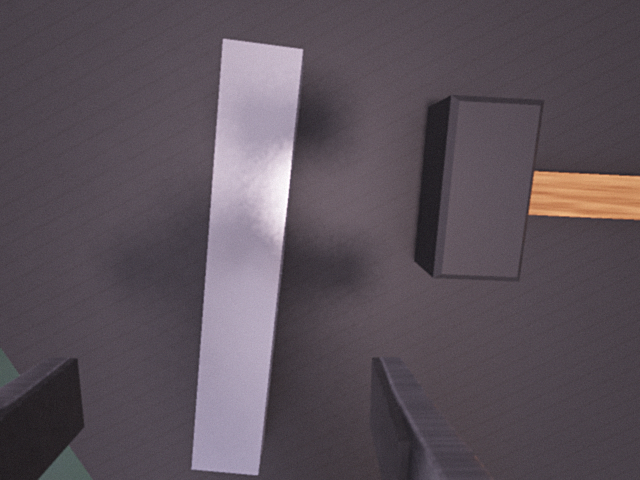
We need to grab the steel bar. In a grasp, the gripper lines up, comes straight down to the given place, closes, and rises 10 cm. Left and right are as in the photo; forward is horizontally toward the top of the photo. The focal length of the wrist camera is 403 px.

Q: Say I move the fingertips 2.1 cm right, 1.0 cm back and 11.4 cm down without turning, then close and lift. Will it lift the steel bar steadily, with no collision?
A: No
